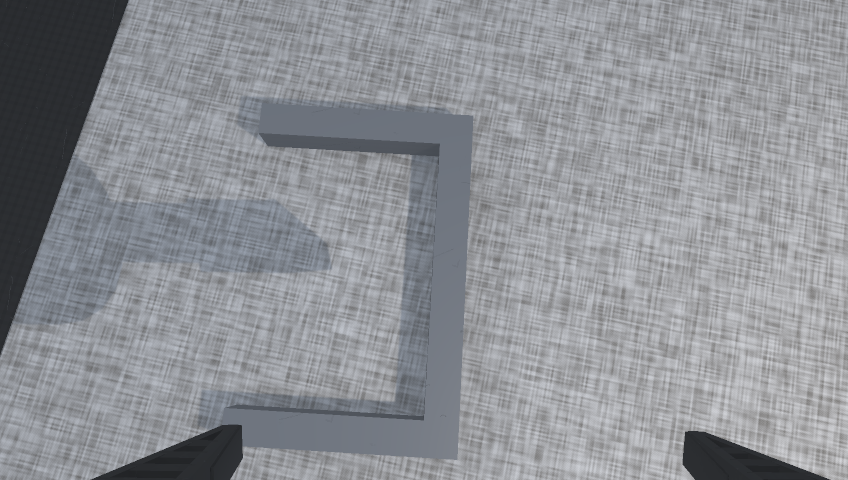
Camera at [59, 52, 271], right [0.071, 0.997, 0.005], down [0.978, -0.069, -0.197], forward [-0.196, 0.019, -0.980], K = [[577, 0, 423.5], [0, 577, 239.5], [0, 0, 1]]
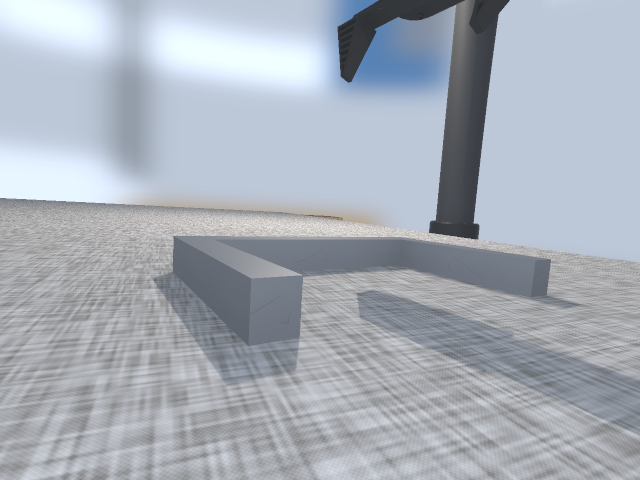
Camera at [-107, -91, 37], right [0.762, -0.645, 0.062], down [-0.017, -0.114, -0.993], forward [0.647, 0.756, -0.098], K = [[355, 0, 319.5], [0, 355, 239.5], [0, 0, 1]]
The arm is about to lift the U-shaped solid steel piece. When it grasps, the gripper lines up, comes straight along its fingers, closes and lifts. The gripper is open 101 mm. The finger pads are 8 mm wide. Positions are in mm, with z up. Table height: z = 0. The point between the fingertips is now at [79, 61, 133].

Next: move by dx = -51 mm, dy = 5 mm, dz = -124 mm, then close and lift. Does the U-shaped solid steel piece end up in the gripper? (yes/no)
yes

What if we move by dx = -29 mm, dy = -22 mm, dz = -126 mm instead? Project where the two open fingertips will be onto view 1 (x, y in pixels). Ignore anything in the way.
[277, 336] and [501, 339]

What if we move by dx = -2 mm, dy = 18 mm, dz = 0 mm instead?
[321, 427] and [760, 433]
